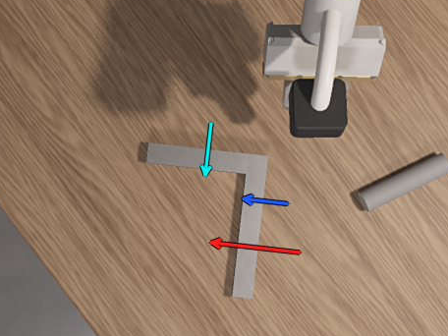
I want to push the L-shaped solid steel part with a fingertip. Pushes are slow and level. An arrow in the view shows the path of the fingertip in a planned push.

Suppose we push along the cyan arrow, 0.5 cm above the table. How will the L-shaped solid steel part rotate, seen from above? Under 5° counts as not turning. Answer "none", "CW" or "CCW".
CCW
